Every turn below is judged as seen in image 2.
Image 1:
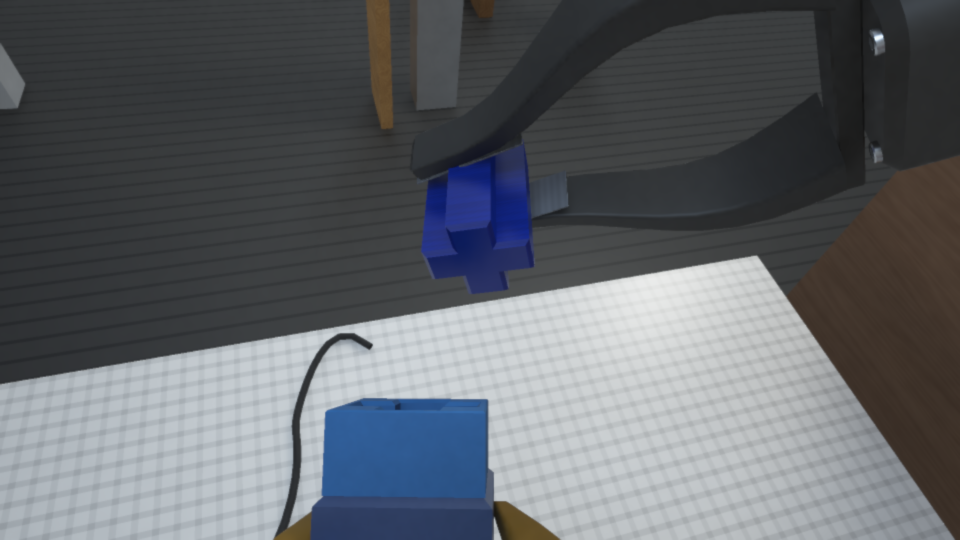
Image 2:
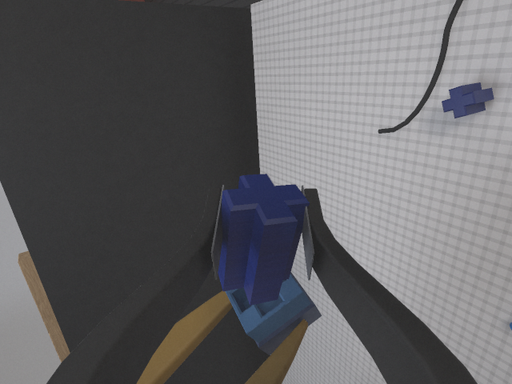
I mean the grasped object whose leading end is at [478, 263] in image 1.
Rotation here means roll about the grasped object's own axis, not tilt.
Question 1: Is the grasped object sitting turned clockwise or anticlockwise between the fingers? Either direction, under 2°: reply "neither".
anticlockwise
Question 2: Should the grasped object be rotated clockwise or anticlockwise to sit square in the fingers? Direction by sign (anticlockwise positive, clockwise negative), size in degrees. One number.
-19
